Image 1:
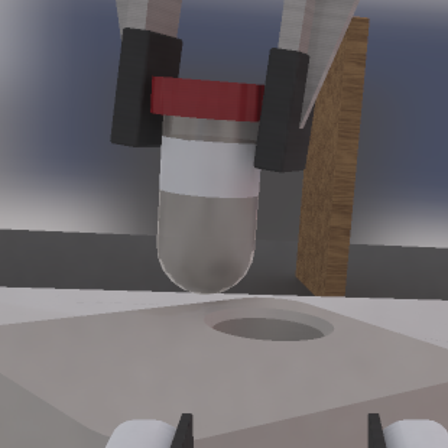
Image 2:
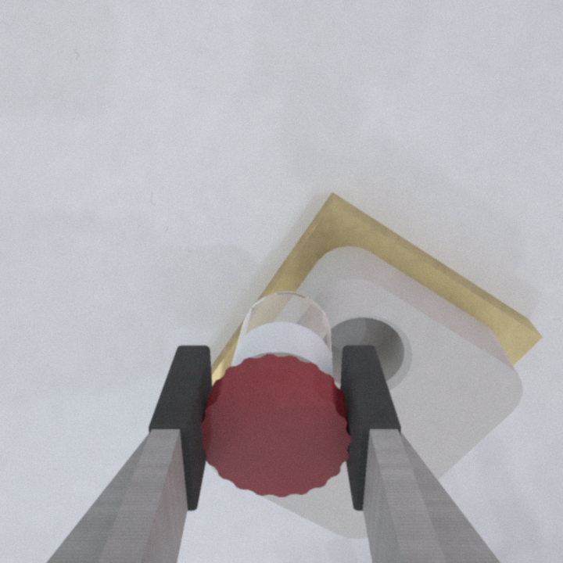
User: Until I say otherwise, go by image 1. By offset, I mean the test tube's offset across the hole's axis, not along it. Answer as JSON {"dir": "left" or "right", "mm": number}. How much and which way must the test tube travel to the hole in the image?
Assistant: {"dir": "right", "mm": 15.8}
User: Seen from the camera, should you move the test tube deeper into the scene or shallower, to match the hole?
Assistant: Shallower
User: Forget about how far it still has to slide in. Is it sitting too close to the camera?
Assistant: No
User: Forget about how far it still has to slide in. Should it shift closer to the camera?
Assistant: Yes
